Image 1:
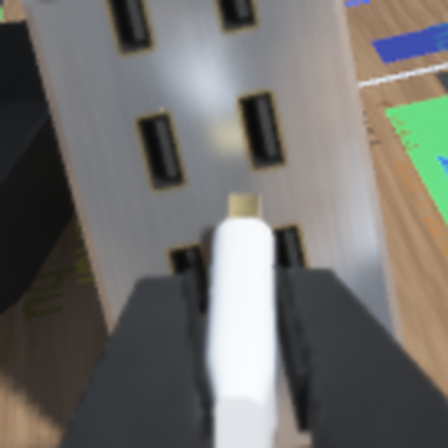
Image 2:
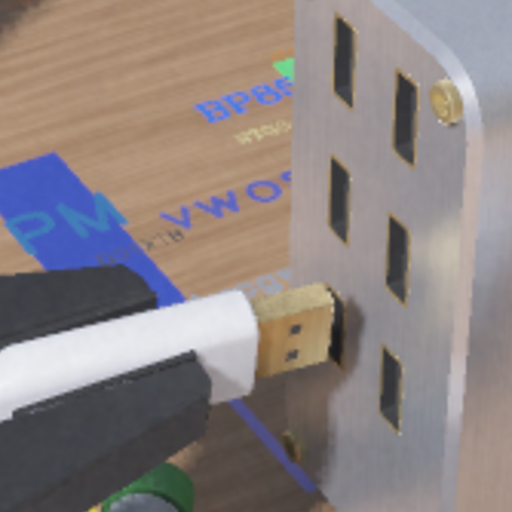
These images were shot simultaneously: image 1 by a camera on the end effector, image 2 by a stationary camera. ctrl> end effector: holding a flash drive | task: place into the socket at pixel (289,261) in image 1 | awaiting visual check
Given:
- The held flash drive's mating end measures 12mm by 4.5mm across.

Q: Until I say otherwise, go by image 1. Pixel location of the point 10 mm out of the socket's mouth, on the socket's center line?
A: [297, 294]

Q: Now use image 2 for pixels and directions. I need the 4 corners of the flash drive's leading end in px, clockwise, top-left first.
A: [322, 280], [335, 303], [327, 361], [314, 338]

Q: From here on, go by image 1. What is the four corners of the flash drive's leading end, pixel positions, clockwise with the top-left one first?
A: [229, 193], [259, 193], [261, 263], [231, 263]

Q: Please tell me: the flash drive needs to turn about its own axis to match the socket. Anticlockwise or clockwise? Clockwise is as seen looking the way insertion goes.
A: anticlockwise

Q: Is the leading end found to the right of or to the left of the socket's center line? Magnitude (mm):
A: left, 5 mm

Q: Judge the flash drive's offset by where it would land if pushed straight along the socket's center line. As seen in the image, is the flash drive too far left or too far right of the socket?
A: Too far left

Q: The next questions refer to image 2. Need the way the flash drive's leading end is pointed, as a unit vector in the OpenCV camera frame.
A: [0.92, -0.21, 0.34]

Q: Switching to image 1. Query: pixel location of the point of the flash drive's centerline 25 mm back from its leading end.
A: [242, 318]

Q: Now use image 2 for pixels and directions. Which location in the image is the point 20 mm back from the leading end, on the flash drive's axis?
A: [191, 355]

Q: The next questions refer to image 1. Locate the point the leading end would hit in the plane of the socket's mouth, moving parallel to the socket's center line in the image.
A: [240, 205]

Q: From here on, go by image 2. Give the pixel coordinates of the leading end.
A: [324, 321]

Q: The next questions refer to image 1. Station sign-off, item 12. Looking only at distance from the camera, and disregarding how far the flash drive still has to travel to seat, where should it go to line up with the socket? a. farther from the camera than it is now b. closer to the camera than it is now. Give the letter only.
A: a

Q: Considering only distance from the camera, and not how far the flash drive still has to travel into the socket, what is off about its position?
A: It is too close to the camera

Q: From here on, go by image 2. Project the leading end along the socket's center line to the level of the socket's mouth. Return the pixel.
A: [373, 304]

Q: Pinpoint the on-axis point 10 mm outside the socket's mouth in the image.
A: [330, 411]

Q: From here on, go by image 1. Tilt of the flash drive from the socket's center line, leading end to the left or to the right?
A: right

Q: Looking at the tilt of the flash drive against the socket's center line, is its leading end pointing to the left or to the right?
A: right

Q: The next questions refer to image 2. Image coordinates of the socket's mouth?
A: [390, 389]

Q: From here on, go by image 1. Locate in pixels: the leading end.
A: [245, 228]
